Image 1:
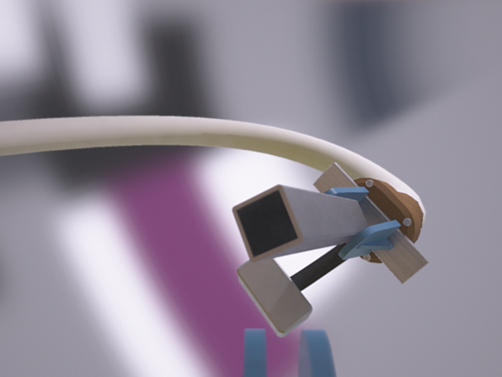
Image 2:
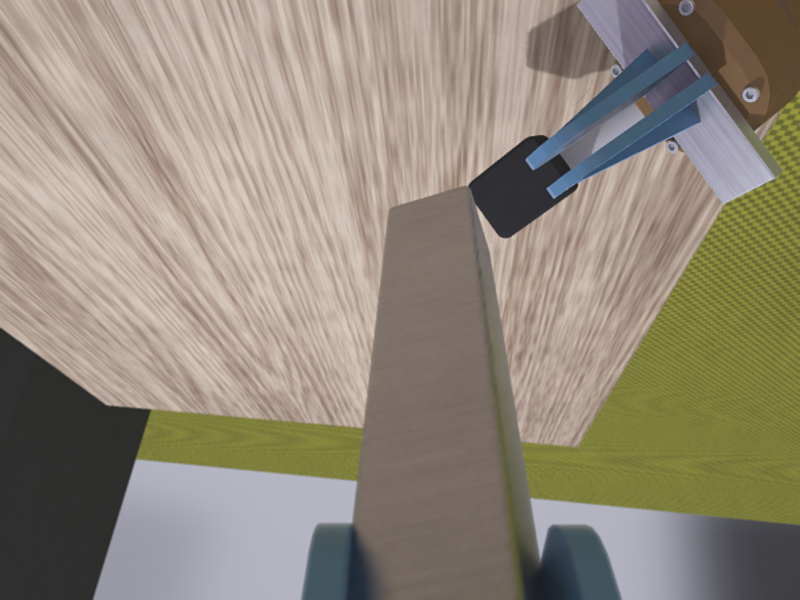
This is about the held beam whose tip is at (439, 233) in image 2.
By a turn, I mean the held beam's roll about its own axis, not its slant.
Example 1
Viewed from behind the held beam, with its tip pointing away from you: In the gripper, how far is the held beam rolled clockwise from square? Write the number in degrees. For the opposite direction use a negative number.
-19

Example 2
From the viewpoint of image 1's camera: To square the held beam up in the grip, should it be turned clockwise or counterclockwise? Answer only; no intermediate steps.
Counterclockwise

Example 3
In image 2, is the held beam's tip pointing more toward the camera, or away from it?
Away

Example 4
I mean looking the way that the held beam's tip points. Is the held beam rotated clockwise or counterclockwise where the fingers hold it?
Counterclockwise

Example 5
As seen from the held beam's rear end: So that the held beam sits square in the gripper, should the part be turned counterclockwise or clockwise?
Clockwise
